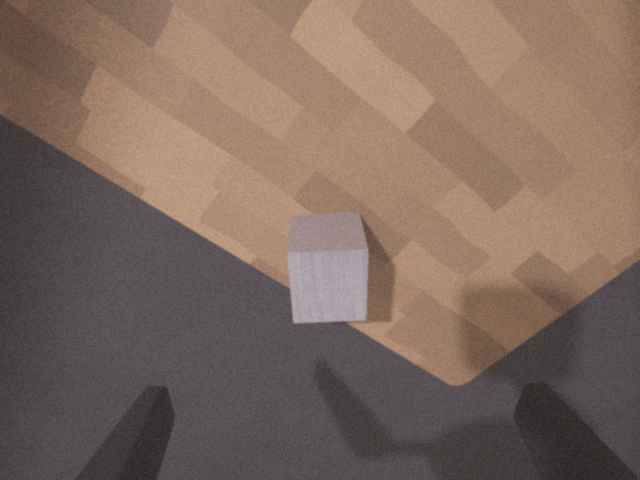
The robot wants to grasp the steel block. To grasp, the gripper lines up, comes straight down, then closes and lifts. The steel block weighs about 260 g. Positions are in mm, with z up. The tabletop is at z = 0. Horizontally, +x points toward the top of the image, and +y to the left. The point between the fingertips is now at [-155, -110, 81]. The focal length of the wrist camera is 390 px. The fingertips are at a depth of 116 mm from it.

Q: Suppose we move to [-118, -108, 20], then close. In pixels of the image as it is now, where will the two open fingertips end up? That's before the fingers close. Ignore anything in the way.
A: [196, 199] and [466, 200]

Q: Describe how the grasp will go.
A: The fingers miss it, and close on air.

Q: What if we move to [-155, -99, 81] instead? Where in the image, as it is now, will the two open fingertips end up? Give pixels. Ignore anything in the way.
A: [133, 402] and [482, 399]

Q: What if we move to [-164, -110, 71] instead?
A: [185, 394] and [498, 392]
